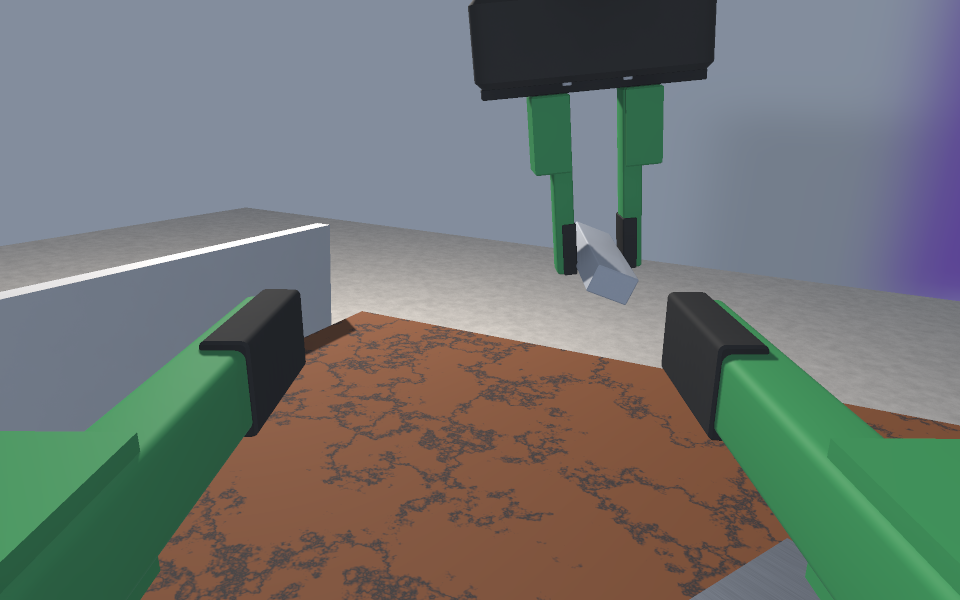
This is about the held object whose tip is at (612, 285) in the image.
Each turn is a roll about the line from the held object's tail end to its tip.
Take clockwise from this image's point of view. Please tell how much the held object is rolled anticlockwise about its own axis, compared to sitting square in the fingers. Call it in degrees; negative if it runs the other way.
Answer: -27
